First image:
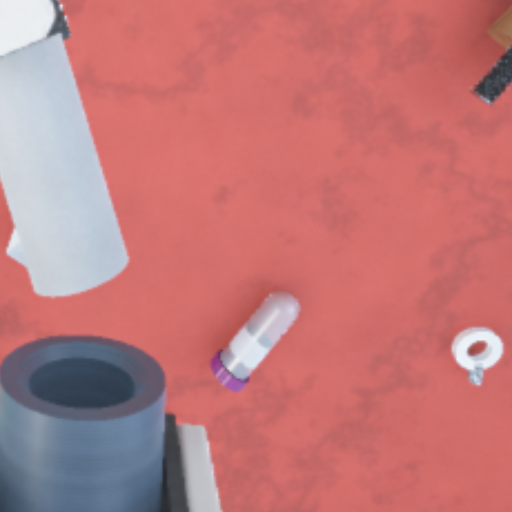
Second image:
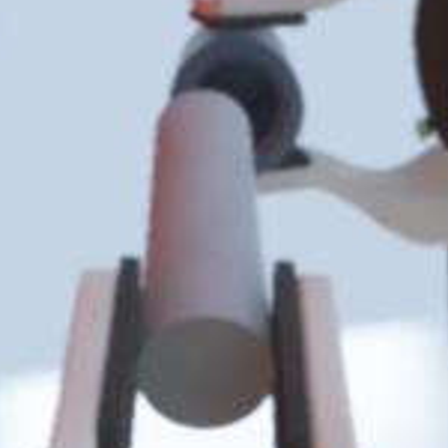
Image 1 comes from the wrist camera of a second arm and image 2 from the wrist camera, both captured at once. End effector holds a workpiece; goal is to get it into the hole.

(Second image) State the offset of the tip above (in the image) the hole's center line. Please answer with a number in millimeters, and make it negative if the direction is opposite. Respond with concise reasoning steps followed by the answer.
Tip at [202, 132], hole at [235, 107]
Gap along the axis ≈ 11.0 mm
Pushed straight in, it lands at [204, 112]
Its miss has a component of 5.3 px down in the image
Scale that way ≈ 6.67 px/mm
Offset = 5.3 / 6.67 = 0.8 mm
Answer: -0.8
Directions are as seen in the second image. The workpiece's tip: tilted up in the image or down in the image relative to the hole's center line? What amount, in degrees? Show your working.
Tip at [202, 132]
30 mm back along its center line: [204, 306]
If it were straight, that would be at [193, 214]
The difference has a component of 99.9 px down in the image
At about 10.1 px/mm, that's 99.9 / 10.1 = 9.9 mm
Its tail end leans asin(9.9 / 30) = 19° that way, so its tip points up in the image
Answer: up, 19°
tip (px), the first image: [81, 272]
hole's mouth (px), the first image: [82, 371]
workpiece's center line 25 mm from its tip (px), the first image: [27, 96]
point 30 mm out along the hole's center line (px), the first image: [92, 136]
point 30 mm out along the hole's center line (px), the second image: [239, 171]
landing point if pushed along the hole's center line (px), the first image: [77, 353]
